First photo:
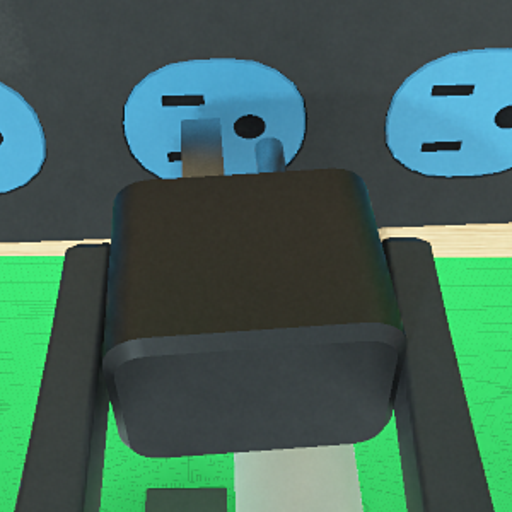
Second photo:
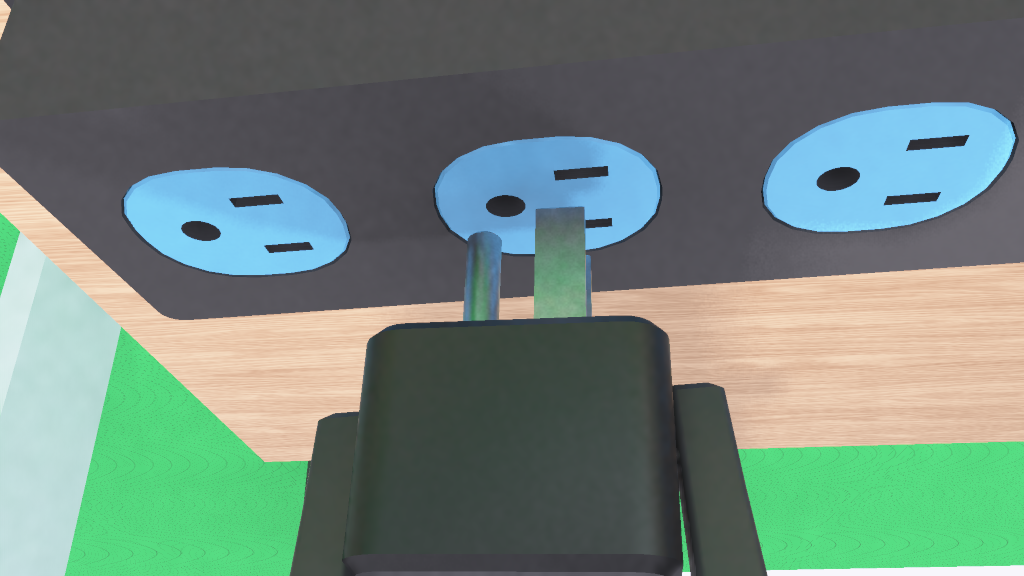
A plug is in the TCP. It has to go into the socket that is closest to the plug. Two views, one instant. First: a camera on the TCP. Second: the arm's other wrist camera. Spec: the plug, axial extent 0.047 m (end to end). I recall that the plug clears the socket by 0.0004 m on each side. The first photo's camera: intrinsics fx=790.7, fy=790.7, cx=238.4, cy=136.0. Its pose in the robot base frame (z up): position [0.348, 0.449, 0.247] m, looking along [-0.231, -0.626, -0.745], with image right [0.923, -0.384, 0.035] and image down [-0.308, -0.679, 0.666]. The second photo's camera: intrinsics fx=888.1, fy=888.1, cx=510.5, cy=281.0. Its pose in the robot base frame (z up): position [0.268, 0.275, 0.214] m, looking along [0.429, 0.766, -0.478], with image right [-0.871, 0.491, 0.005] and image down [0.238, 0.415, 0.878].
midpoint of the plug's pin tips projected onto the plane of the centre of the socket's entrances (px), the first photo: [232, 127]
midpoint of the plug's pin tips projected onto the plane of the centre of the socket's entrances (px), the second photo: [526, 204]
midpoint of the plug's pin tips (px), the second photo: [527, 236]
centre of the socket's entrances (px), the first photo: [215, 128]
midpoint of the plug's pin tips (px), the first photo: [233, 148]
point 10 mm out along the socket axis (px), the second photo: [549, 265]
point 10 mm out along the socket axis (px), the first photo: [216, 168]
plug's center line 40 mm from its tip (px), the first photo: [252, 357]
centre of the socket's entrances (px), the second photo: [547, 202]
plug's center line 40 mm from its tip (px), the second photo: [520, 532]
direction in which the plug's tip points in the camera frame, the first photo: [-0.07, -0.66, 0.74]

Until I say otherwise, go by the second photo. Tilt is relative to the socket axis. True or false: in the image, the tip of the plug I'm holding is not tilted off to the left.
True
